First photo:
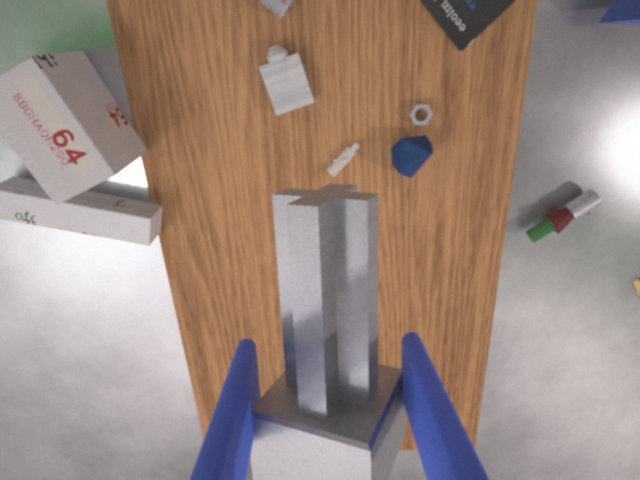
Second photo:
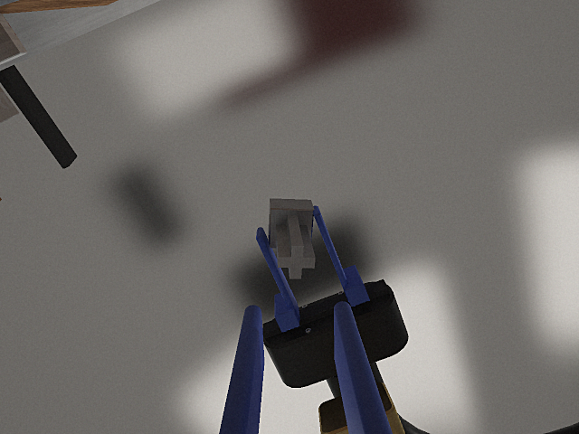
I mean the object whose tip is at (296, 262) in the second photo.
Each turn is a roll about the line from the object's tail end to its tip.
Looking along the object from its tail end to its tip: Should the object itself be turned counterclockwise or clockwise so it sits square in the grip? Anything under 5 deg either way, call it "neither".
Clockwise

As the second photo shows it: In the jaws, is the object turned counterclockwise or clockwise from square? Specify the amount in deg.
25 deg clockwise

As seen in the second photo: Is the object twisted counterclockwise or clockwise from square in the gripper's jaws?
Clockwise
